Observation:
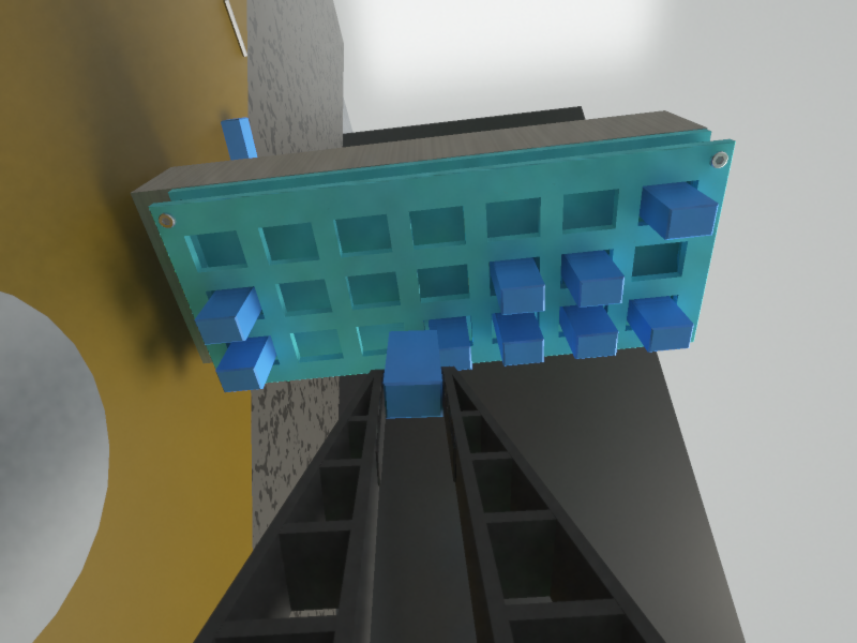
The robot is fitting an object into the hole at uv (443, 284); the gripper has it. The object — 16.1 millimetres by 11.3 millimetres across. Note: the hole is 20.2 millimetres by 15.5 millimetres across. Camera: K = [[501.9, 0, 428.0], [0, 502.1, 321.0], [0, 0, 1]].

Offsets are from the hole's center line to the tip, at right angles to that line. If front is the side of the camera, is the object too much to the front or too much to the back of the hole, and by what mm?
Too much to the back, 3.2 mm.
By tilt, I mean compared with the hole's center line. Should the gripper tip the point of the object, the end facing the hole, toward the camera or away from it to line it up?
Toward the camera
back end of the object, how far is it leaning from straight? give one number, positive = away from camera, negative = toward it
-10.0°
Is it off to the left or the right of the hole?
left
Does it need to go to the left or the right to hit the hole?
right
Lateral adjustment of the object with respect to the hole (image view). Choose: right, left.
Right
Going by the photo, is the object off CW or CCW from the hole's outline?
It's off 5.0° CW.
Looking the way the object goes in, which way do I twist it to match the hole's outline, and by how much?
Counterclockwise, 5.0°
